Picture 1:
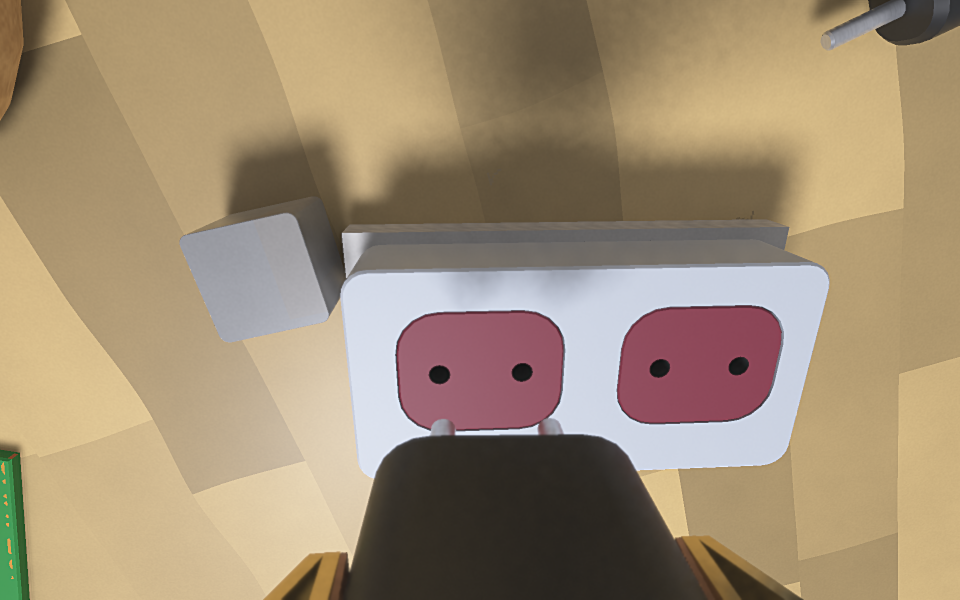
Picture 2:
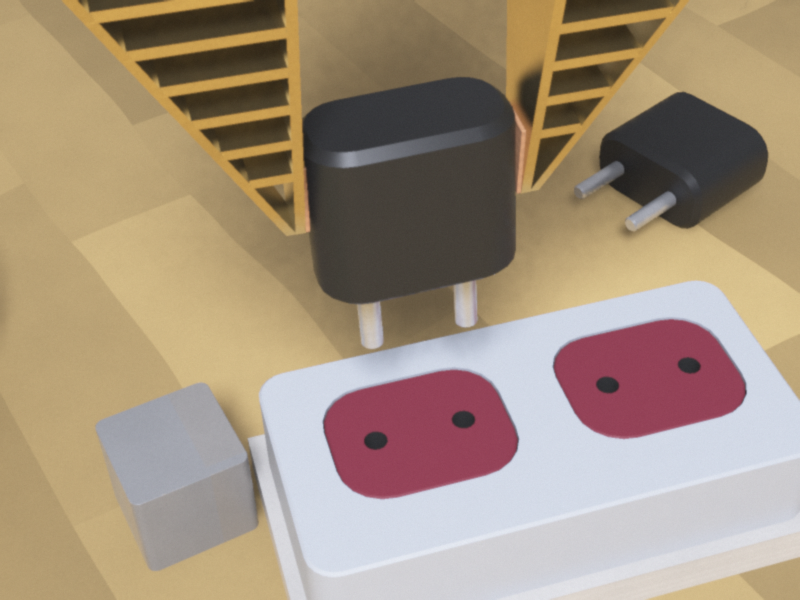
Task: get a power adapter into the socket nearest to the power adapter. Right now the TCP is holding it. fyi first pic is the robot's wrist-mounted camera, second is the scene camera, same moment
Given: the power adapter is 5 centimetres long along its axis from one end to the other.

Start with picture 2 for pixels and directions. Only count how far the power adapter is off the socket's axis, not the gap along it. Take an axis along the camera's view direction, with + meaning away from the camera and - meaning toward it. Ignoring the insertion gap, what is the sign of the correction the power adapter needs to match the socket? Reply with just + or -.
-
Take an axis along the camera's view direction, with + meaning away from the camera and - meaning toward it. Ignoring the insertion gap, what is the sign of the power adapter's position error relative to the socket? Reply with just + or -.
+
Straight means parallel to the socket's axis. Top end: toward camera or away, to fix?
toward
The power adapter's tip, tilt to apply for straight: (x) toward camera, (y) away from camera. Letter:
y
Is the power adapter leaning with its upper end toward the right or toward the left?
Its upper end is leaning toward the left.
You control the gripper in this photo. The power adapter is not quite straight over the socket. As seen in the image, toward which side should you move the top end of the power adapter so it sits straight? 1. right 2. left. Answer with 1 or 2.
1
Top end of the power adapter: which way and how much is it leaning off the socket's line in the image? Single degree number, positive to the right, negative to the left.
-2°
